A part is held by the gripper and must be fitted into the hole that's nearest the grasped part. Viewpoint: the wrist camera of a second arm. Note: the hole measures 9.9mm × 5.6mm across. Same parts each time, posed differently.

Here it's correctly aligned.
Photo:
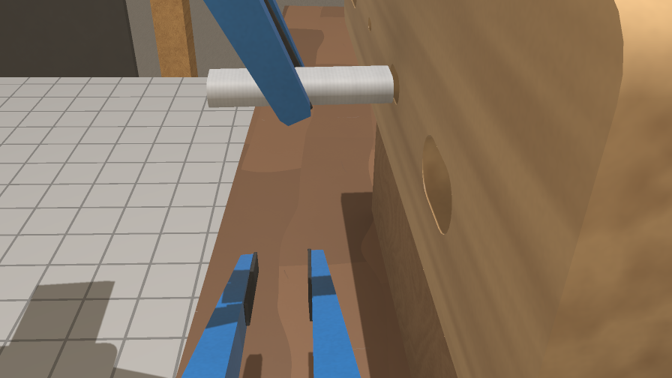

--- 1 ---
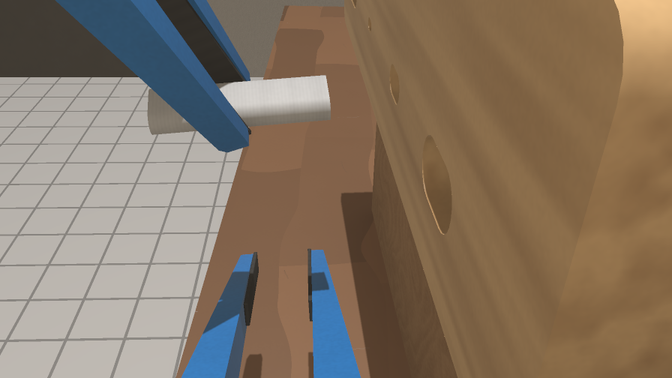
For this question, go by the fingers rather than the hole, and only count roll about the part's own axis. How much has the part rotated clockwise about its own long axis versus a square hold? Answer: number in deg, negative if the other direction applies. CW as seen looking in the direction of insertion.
3
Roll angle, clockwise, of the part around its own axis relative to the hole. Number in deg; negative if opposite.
24
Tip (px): [327, 97]

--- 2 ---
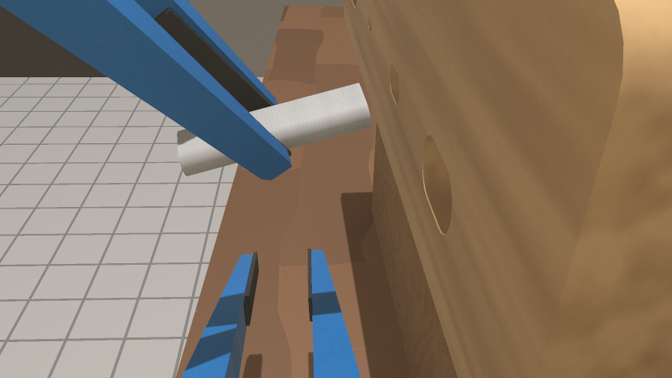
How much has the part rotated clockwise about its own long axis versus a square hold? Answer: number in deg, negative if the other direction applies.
0
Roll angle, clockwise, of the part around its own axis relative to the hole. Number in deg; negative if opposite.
13
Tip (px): [365, 104]

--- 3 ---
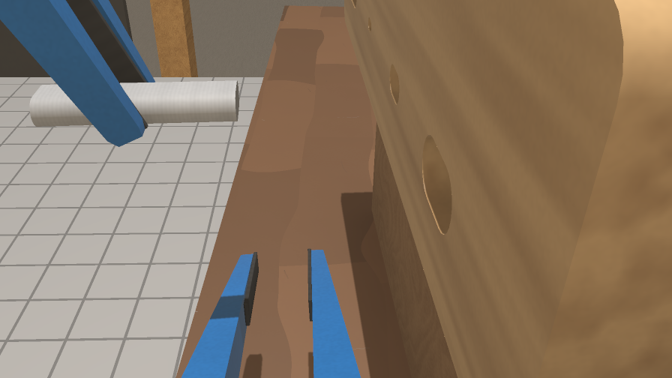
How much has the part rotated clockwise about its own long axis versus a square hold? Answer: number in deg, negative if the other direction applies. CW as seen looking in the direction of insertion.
0
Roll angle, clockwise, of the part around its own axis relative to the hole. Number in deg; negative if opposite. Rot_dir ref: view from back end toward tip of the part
0
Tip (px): [237, 100]

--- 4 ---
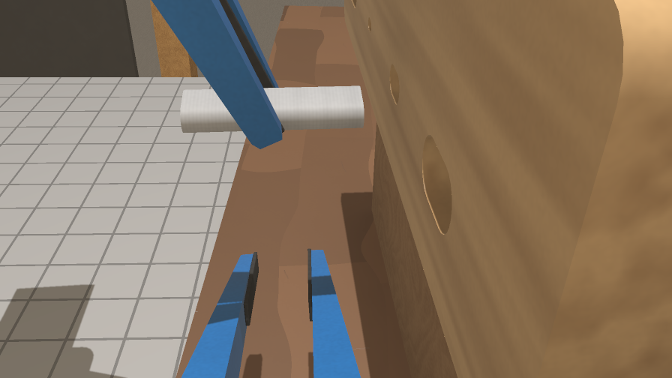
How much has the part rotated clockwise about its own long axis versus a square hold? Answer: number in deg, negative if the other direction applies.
12
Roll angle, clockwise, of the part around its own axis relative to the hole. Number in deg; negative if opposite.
12
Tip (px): [361, 106]

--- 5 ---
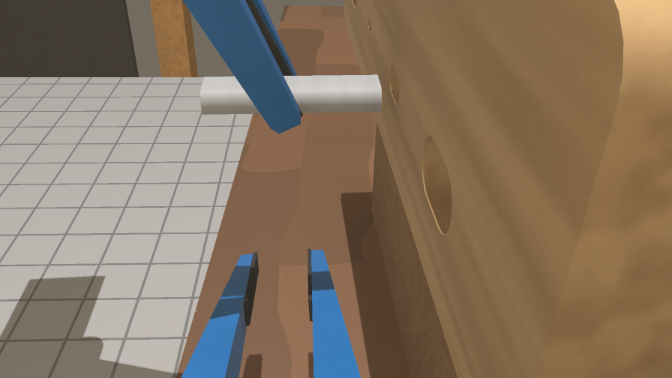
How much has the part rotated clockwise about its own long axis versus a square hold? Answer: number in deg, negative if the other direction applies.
0
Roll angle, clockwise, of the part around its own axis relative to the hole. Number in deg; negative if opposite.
0
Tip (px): [378, 93]

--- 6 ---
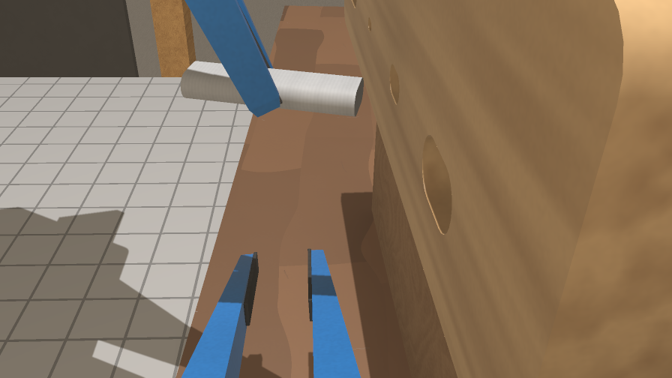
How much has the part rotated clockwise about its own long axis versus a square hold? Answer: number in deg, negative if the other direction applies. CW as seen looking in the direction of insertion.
19
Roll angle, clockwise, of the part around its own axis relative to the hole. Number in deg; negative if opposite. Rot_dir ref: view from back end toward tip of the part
4
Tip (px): [359, 96]

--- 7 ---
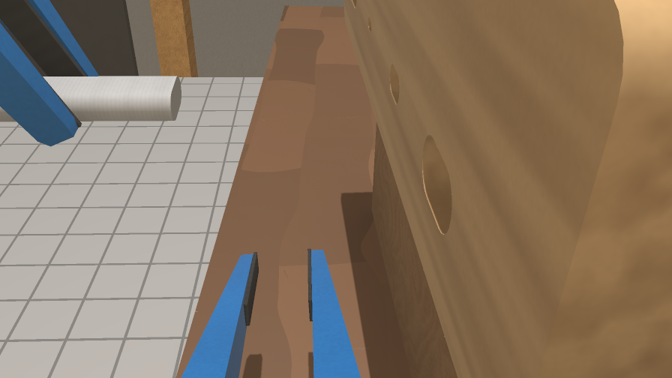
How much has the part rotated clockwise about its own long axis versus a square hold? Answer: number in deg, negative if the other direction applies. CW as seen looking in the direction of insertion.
0
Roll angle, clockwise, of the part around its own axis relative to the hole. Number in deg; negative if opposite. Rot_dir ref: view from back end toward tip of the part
6
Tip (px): [176, 98]
